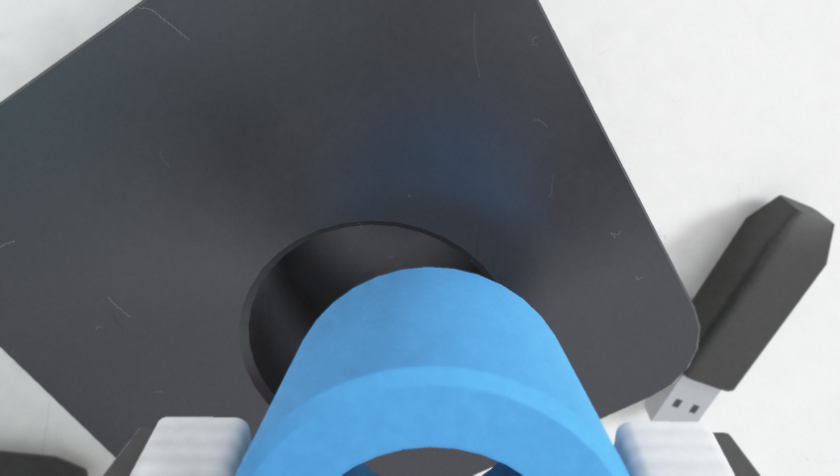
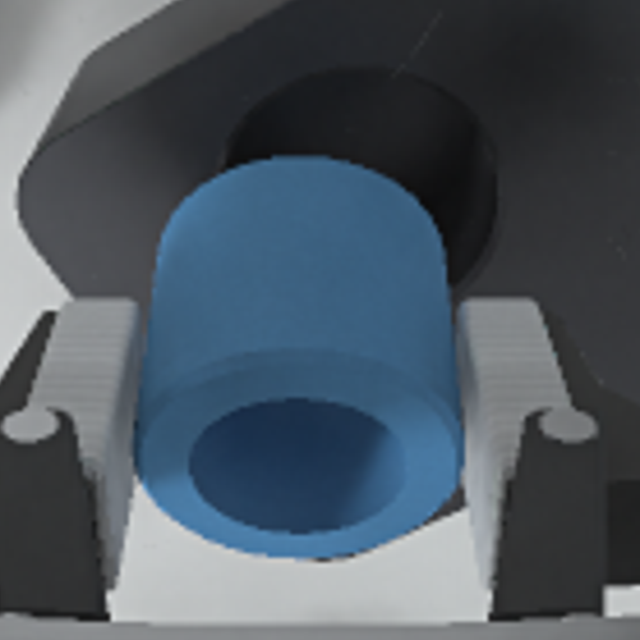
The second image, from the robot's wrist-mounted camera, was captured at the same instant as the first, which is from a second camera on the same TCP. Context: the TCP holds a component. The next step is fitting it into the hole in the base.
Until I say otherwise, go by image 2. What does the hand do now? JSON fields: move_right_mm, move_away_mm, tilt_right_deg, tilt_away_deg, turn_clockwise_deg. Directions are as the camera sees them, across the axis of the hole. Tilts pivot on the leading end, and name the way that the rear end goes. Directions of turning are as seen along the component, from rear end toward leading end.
{"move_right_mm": 6.7, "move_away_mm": -1.2, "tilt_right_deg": 0, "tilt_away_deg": -14, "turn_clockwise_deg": 0}
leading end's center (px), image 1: (430, 405)
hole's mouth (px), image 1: (376, 346)
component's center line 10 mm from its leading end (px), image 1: (430, 452)
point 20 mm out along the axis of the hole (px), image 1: (364, 460)
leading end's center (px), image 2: (301, 270)
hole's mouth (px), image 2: (359, 206)
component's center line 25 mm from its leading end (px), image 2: (298, 451)
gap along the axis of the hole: 0.013 m
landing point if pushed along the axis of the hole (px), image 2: (302, 217)
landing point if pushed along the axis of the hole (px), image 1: (429, 336)
